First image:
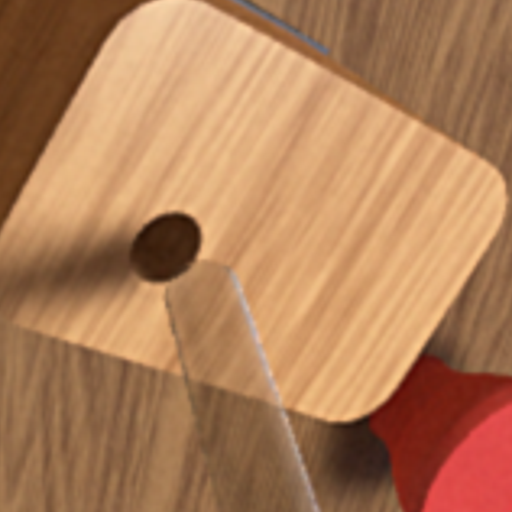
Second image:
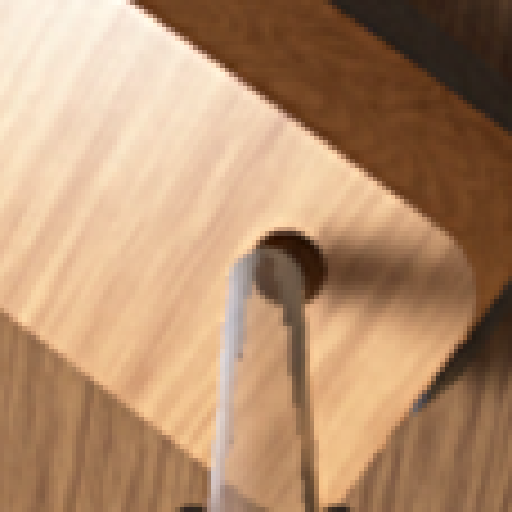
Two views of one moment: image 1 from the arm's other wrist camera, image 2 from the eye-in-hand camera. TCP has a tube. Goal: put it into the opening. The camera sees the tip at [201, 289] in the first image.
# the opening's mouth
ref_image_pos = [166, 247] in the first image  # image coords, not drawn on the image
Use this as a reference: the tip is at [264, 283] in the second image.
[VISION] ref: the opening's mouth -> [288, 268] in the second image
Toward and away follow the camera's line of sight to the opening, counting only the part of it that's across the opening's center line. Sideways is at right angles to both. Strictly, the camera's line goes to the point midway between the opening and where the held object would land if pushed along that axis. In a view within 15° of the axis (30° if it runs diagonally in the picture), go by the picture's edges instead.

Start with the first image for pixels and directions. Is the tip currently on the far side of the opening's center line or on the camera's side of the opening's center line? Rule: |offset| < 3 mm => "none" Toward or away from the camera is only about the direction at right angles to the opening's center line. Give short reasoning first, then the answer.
The first image: tip at [201, 289], opening at [166, 247]
The second image: tip at [264, 283], opening at [288, 268]
Let g be the gap along the axis, d the offset away from the first image's camera, and s the offset to the right in the first image
s ≈ -0.5 mm
In the first image it looks 6.6 mm out along the axis: 0.64 g + 0.77 d = 6.6
In the second image it looks -0.4 mm across the axis (down is positive): -1.0 d - 0.07 s = -0.4
Solving: g = 9.8 mm, d = 0.4 mm
Final answer: none
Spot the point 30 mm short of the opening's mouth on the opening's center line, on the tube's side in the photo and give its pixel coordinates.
[287, 373]
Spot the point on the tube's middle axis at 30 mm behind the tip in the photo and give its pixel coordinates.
[247, 444]
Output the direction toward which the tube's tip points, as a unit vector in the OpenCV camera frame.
[-0.11, -0.58, 0.81]
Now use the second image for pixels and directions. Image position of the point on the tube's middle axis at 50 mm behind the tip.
[264, 424]
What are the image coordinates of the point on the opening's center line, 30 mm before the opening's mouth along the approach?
[205, 334]
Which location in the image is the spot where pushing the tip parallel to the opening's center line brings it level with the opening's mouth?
[289, 263]
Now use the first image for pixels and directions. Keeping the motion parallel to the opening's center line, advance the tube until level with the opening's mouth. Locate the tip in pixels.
[165, 252]
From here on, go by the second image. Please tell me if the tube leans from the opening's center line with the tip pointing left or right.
Left
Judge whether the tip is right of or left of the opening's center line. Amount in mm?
Right, 0.2 mm
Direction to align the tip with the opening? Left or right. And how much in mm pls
Left, 0.2 mm
